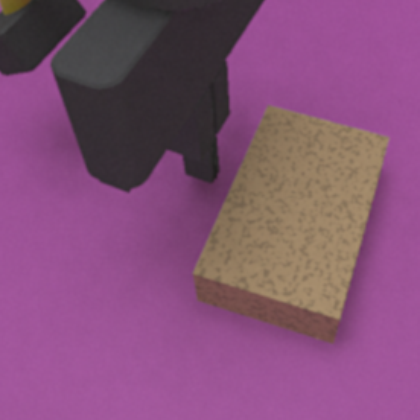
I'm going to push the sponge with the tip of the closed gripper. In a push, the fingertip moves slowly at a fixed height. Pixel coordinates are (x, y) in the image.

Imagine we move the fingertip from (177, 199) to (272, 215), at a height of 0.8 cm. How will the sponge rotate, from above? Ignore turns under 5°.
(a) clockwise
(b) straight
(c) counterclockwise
b
